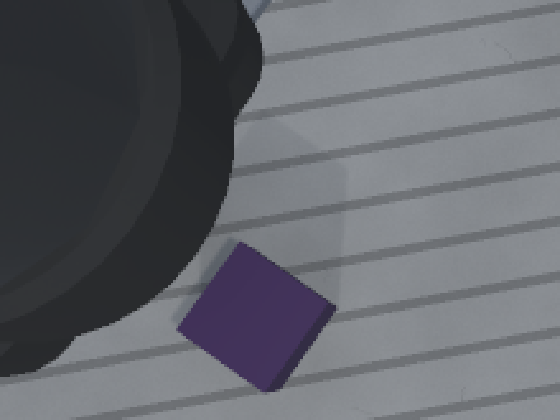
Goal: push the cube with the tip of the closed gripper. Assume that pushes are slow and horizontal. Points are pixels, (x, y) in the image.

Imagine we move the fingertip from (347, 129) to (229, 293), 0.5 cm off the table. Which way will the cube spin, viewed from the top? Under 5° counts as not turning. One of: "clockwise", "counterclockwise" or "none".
counterclockwise
